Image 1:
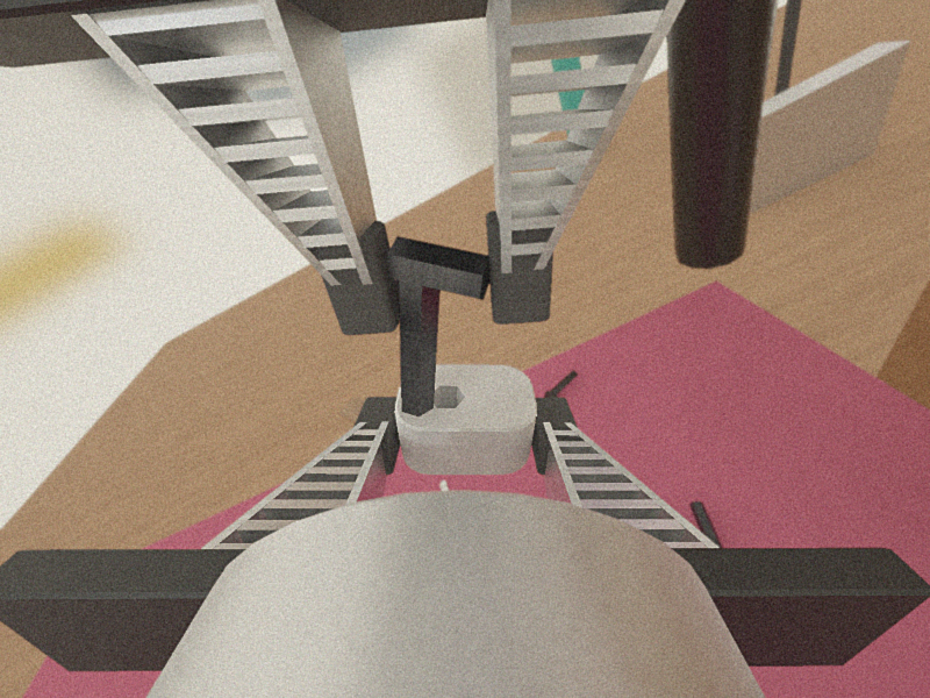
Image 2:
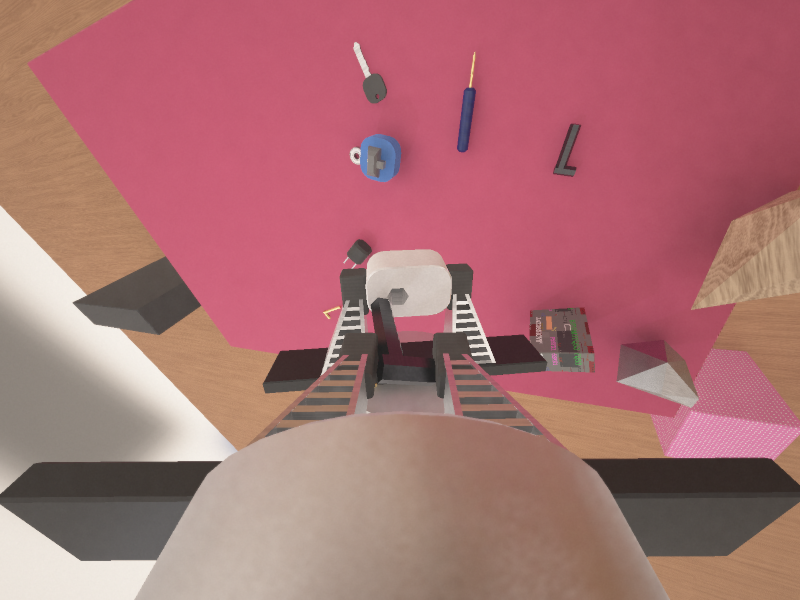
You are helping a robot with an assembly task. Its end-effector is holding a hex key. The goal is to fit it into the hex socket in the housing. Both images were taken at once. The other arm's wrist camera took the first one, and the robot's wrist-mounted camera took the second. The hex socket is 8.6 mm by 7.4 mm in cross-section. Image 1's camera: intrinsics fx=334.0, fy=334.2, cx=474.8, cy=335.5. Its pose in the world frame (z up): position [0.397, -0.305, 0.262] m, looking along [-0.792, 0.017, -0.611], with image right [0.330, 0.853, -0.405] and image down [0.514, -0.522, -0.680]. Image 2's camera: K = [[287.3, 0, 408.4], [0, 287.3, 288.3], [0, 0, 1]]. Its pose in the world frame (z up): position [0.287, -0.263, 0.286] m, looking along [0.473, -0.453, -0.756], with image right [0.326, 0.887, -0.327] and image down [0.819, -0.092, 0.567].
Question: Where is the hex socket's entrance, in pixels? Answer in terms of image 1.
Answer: (447, 396)
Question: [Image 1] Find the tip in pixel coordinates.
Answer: (416, 404)
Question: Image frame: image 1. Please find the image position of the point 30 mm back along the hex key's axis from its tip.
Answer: (418, 285)
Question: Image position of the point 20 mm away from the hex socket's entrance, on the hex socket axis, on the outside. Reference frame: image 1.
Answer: (443, 325)
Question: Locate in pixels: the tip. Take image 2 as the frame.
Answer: (380, 305)
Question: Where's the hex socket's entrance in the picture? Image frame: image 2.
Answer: (397, 296)
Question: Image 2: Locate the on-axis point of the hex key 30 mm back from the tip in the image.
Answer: (392, 359)
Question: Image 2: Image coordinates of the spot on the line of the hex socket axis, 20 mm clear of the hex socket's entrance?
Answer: (401, 329)
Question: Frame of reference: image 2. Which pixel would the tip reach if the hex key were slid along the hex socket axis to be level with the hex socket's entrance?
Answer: (380, 304)
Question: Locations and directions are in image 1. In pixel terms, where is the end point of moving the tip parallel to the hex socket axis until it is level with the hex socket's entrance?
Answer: (416, 406)
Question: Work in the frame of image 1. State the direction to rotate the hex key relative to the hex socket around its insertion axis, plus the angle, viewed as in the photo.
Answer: counterclockwise, 16°
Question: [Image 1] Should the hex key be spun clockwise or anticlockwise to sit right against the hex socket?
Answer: anticlockwise
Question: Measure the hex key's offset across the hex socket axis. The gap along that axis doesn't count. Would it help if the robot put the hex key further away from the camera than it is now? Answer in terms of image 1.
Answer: Yes
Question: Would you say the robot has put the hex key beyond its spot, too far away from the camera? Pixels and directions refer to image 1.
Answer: No
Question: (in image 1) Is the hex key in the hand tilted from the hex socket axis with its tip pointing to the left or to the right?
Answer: left
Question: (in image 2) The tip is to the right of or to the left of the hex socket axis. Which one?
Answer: left
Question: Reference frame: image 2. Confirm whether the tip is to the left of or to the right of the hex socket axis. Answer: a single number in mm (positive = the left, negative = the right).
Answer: 7
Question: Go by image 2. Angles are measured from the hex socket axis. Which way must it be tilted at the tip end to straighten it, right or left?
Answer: right
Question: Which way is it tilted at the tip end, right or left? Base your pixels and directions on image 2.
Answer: left
